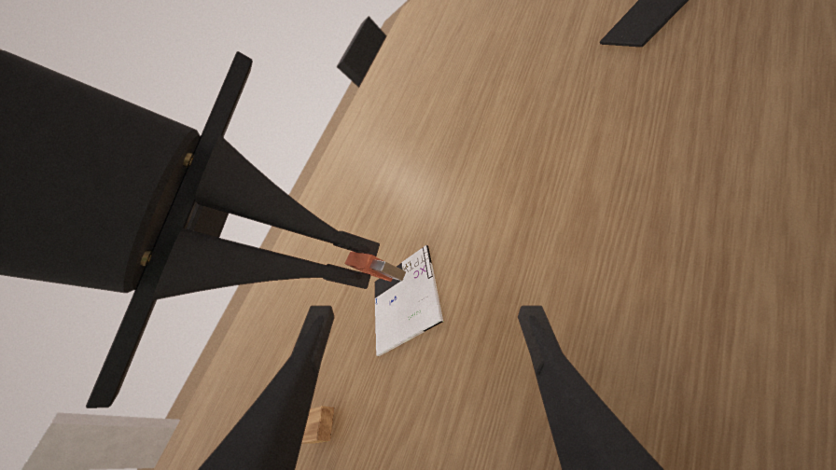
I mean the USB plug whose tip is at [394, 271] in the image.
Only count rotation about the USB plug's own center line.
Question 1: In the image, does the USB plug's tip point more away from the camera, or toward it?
Toward
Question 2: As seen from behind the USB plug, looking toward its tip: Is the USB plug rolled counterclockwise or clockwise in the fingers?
Counterclockwise
